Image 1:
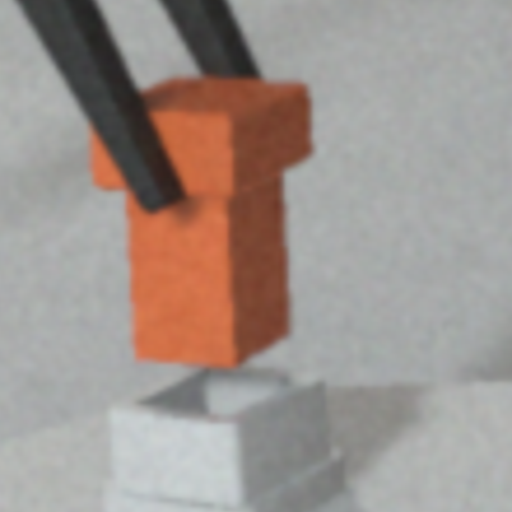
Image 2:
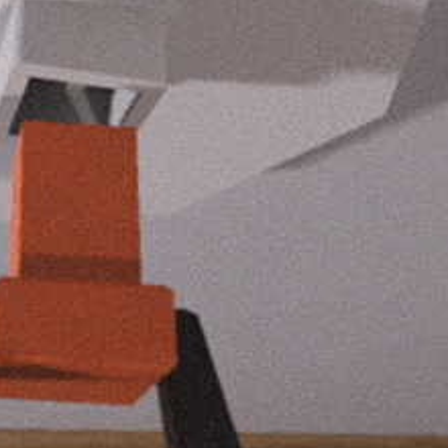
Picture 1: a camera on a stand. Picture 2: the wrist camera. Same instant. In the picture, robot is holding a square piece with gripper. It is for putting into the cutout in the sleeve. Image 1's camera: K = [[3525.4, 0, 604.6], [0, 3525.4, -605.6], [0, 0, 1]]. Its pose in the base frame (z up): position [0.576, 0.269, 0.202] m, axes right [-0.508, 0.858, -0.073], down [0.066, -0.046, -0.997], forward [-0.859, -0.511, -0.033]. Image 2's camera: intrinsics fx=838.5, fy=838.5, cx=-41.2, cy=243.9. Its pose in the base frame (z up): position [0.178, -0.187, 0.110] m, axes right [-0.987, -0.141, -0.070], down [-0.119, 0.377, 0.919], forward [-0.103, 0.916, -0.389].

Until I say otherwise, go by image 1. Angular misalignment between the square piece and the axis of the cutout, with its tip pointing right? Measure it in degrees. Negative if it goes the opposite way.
-1

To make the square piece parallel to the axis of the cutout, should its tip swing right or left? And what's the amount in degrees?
right, 1 deg

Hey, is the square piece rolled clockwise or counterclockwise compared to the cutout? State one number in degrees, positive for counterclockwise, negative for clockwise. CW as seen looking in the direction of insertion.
7

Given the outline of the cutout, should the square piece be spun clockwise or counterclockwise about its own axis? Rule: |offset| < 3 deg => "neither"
clockwise
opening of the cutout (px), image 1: (216, 391)
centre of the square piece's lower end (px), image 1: (214, 348)
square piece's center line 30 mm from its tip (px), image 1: (203, 156)
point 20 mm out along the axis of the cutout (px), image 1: (207, 264)
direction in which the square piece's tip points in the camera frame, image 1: [0.05, 1.00, 0.02]
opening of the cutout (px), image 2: (71, 114)
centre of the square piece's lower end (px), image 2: (71, 150)
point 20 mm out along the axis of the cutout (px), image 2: (69, 222)
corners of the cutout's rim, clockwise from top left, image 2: (29, 76), (142, 92), (107, 148), (7, 134)
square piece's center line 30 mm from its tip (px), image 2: (71, 324)
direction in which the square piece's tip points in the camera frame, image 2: [0.05, -0.93, 0.37]
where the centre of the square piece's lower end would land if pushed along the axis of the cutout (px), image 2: (71, 114)
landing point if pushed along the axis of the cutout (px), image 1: (217, 391)
